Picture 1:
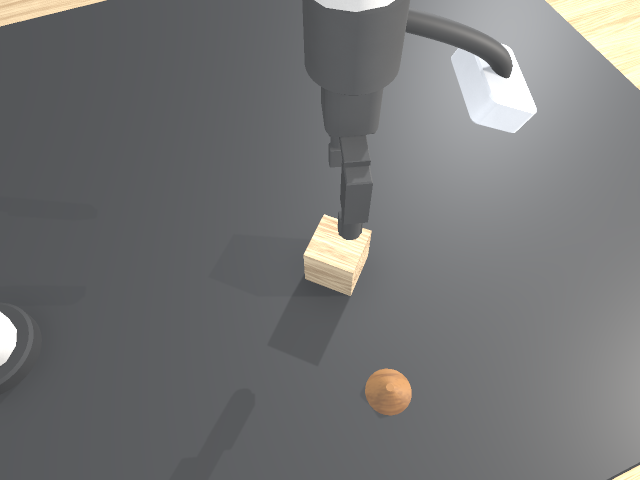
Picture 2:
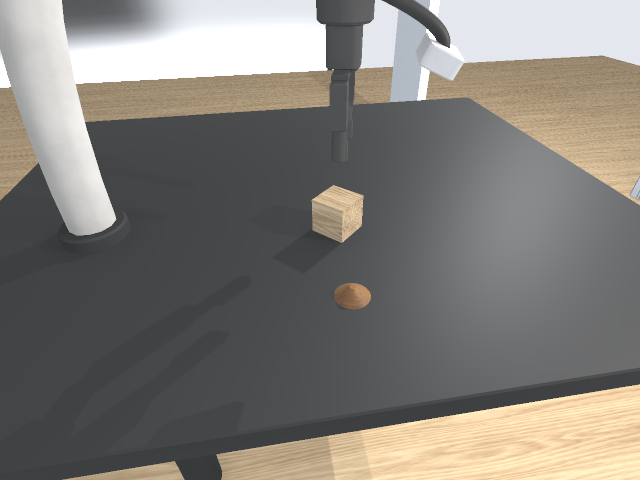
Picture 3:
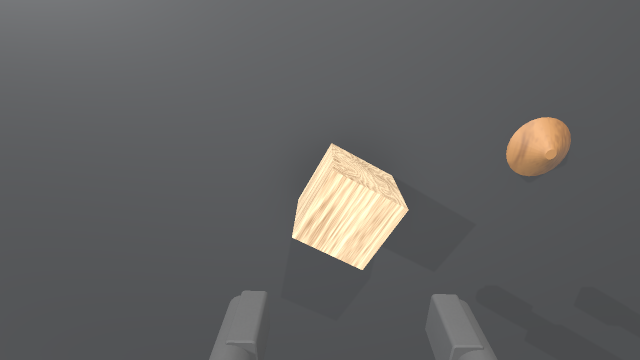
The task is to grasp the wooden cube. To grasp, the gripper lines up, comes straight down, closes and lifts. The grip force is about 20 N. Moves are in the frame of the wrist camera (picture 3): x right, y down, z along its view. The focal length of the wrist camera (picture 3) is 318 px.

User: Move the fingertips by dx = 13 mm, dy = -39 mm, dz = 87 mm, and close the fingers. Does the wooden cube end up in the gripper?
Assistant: No

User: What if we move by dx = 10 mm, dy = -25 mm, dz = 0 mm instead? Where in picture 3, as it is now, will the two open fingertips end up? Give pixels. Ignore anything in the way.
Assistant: (294, 245) and (453, 247)

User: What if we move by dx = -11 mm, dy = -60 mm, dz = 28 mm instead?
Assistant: (254, 160) and (384, 161)

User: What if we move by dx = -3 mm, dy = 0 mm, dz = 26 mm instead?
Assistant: (271, 287) and (402, 289)

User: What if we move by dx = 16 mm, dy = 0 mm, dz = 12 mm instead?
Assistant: (310, 298) and (455, 300)

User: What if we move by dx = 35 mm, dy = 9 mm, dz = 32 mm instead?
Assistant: (350, 302) and (477, 304)

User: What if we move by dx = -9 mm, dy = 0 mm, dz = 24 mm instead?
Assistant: (257, 288) and (390, 290)
